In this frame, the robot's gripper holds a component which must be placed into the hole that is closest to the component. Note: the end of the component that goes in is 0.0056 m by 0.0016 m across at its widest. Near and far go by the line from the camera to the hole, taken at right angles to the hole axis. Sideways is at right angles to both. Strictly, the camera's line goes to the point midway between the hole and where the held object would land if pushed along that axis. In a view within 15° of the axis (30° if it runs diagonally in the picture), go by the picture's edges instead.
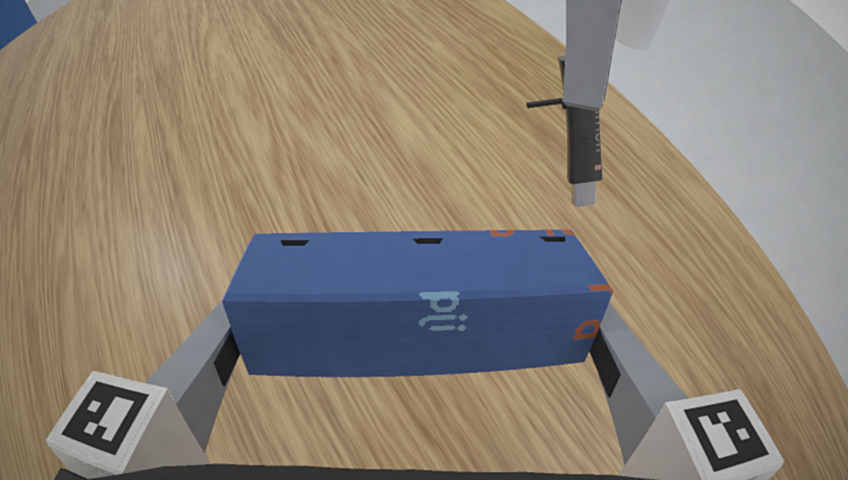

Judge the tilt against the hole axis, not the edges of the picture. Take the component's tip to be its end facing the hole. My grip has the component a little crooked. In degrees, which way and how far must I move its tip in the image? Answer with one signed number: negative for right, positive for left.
12°
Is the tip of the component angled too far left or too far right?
Too far right
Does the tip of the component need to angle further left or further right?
Further left
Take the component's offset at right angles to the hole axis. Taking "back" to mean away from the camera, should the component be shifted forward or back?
forward
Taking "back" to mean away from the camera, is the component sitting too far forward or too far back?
too far back
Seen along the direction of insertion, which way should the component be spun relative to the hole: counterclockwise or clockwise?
It should be spun counterclockwise.
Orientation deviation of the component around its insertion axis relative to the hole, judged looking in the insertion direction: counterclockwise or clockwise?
clockwise
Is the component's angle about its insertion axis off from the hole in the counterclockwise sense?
No.
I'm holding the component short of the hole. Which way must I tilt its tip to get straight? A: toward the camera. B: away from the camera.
A
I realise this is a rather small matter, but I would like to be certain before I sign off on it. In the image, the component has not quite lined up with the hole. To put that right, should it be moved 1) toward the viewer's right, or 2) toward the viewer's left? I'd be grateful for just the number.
2
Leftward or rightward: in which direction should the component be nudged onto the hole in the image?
Leftward
